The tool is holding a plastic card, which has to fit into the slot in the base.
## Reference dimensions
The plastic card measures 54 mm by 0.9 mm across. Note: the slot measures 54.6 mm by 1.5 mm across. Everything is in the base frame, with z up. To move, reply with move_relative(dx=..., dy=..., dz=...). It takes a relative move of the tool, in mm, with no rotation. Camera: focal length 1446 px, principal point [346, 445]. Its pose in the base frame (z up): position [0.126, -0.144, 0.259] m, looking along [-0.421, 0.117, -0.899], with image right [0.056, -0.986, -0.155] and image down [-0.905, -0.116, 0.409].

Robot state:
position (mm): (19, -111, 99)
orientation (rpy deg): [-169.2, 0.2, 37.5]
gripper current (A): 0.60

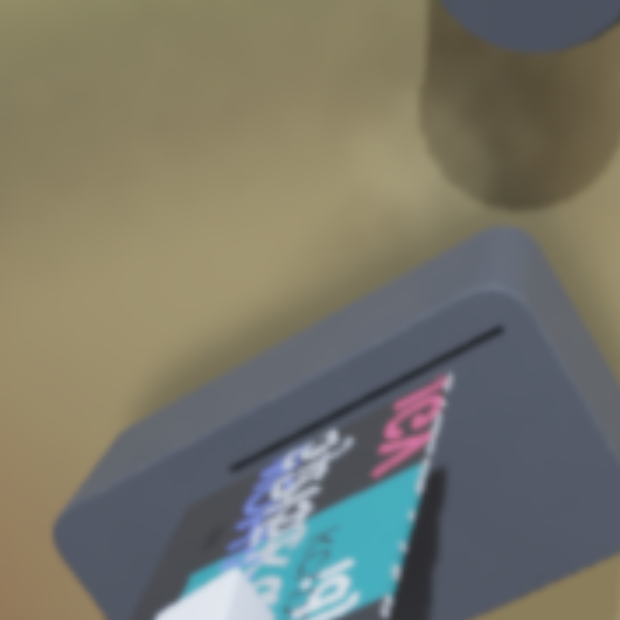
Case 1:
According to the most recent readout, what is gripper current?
0.60 A

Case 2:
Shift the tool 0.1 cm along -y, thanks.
move_relative(dx=0, dy=-1, dz=0)

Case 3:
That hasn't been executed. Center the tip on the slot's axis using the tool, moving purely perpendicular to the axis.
move_relative(dx=3, dy=-6, dz=0)
